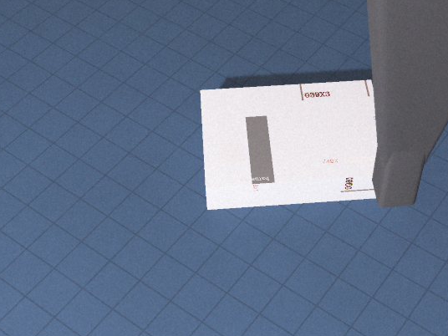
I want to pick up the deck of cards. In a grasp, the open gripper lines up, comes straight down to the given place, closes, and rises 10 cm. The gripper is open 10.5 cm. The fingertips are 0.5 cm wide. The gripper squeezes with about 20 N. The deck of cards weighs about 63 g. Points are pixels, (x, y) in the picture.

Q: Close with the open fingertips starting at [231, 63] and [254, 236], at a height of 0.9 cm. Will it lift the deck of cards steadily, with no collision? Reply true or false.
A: true
